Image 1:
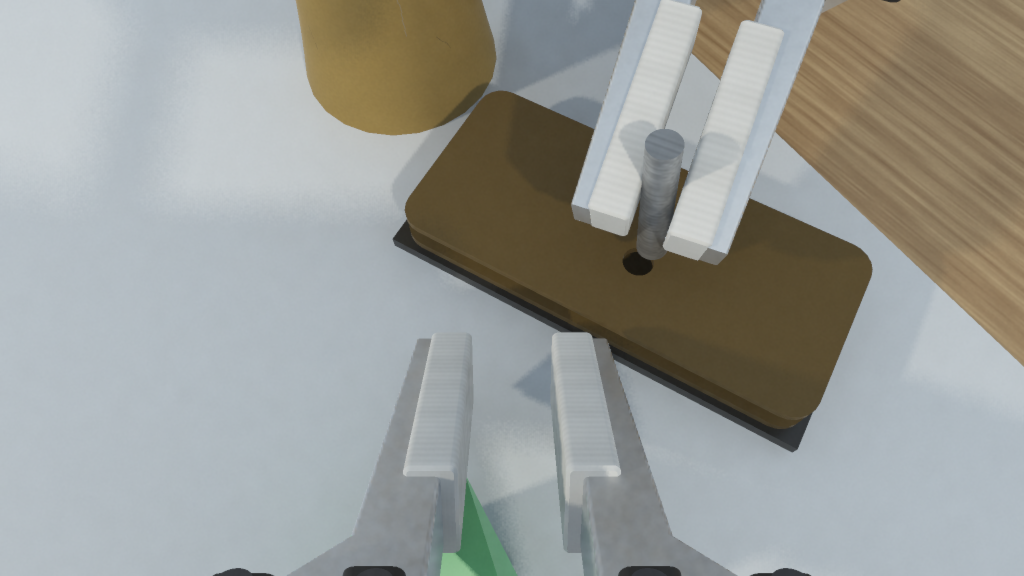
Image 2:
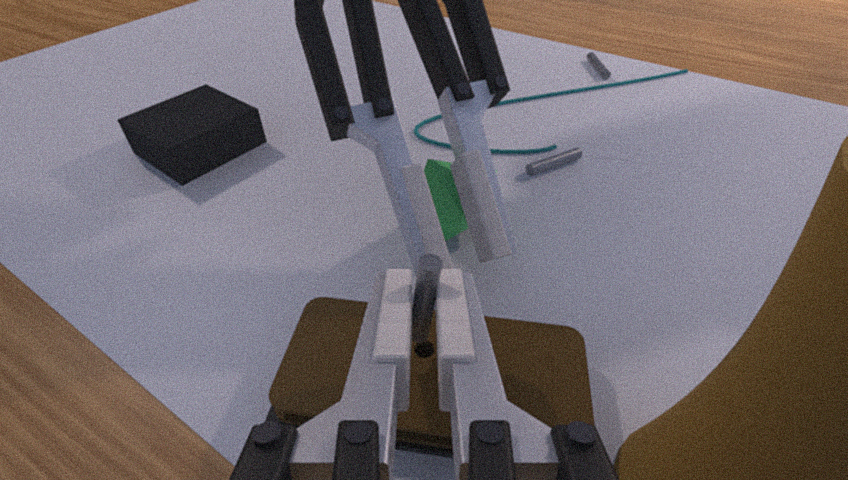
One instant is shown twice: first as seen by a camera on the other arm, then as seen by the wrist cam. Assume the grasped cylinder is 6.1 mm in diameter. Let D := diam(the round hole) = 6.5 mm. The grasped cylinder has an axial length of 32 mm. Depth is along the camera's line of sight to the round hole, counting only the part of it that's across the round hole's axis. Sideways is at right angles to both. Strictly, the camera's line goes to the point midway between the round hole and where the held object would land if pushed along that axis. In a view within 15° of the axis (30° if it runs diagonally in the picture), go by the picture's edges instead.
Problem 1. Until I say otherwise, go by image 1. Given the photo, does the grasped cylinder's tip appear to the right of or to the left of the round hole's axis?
right
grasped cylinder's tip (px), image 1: (652,246)
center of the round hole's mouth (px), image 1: (638,261)
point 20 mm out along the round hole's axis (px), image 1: (654,211)
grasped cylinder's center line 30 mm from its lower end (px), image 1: (663,151)
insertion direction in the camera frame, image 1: [0.02, 0.42, 0.91]
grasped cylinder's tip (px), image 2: (418,334)
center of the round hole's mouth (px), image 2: (424,349)
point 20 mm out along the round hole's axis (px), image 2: (424,309)
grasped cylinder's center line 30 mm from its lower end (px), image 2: (429,266)
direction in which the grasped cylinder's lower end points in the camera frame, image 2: [-0.10, 0.72, 0.69]
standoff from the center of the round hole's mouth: 7.9 mm
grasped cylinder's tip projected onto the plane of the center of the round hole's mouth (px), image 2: (418,348)
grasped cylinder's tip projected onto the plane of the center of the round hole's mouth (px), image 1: (646,264)

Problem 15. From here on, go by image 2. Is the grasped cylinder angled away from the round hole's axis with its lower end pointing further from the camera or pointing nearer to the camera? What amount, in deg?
0°
